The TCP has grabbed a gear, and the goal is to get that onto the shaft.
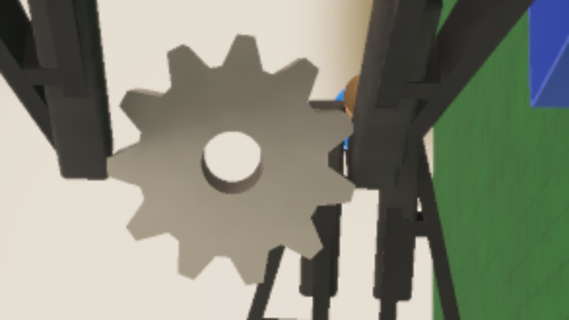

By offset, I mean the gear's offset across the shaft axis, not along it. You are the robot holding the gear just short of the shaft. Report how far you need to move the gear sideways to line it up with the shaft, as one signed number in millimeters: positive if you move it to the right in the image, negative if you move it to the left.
+21 mm
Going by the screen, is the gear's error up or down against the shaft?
The error is down on the screen.
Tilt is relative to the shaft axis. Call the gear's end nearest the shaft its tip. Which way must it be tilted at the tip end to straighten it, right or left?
right
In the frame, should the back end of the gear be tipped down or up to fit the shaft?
up
